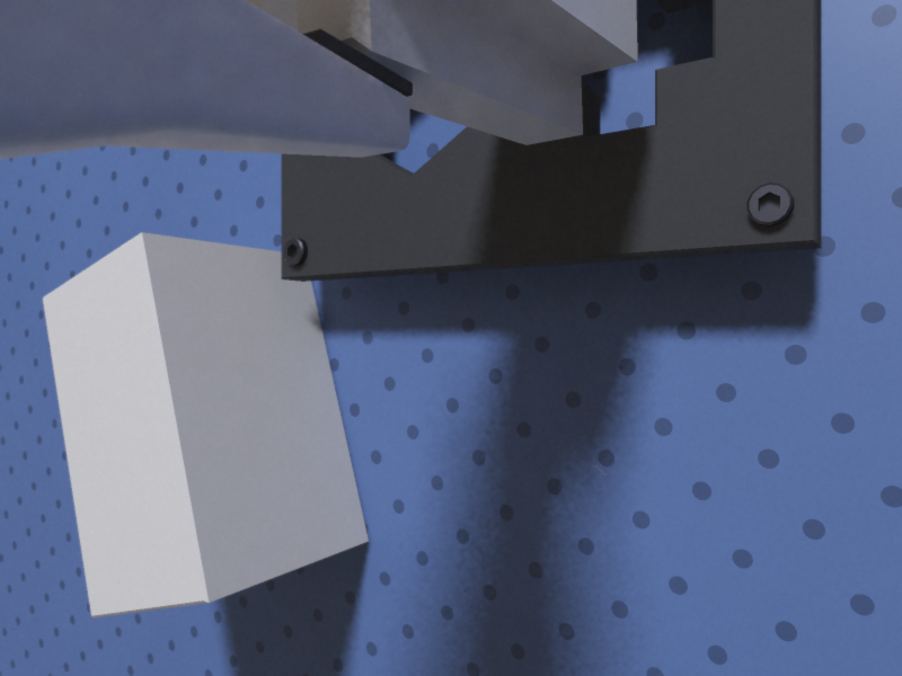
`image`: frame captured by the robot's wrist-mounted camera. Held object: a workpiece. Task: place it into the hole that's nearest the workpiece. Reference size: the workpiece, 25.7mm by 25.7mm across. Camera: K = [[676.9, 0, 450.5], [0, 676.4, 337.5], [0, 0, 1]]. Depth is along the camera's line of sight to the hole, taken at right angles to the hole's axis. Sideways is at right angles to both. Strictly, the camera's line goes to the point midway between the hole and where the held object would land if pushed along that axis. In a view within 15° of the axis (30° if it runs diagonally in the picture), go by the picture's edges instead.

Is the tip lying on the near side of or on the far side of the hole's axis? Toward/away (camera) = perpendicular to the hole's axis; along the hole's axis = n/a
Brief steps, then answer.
Tip at [554, 52], hole at [618, 40]
Gap along the axis ≈ 9.8 mm
Pushed straight in, it lands at [580, 74]
Its miss has a component of 7.2 px to the far side
Scale that way ≈ 5.57 px/mm
Offset = 7.2 / 5.57 = 1.3 mm
=> Far side
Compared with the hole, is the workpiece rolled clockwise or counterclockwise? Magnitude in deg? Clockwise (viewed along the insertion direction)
0°
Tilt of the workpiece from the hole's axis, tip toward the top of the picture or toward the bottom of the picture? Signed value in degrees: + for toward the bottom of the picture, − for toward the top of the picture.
-5
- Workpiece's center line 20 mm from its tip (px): [480, 9]
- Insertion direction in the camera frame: [0.55, 0.00, 0.84]
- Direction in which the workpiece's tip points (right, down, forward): [0.58, -0.08, 0.81]
